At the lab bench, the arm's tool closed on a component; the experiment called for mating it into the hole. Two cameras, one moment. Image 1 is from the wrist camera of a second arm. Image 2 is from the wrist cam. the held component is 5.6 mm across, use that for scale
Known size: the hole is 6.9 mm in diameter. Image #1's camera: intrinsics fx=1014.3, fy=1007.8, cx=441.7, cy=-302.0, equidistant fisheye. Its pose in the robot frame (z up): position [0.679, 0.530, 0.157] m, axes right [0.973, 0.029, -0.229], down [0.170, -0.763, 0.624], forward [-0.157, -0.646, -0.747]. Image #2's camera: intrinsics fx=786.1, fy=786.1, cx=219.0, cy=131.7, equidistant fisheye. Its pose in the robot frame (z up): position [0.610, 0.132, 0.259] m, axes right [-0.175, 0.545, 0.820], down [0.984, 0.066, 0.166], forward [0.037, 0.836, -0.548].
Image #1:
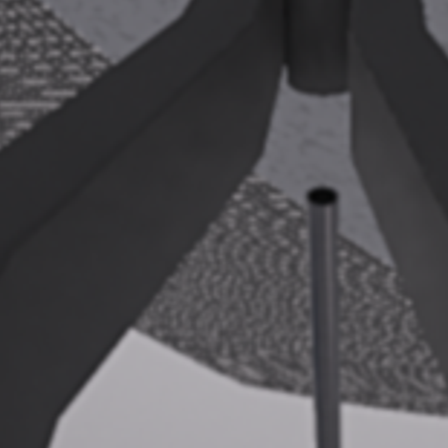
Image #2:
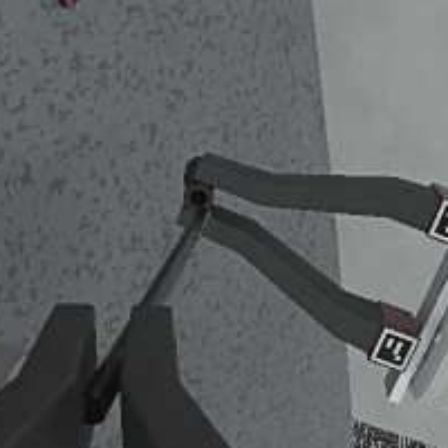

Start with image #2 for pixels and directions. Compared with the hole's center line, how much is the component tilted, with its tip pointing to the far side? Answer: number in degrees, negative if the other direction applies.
3
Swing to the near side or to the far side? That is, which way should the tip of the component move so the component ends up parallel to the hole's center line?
Near side
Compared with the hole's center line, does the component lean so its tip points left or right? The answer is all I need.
Right
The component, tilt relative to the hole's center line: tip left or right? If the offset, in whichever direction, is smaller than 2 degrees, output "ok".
Right
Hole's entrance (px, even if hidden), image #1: (323, 80)
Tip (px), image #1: (322, 196)
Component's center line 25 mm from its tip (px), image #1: (324, 300)
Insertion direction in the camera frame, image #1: [0.02, -1.00, -0.08]
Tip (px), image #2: (203, 214)
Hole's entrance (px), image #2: (198, 198)
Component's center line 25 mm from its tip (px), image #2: (194, 229)
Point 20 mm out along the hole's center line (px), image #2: (197, 212)
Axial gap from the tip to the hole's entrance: 2.1 cm
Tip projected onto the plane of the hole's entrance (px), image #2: (204, 199)
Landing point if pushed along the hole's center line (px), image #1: (319, 86)
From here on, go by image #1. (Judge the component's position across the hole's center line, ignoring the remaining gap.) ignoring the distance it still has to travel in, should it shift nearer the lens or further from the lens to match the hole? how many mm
further from the lens, 2 mm
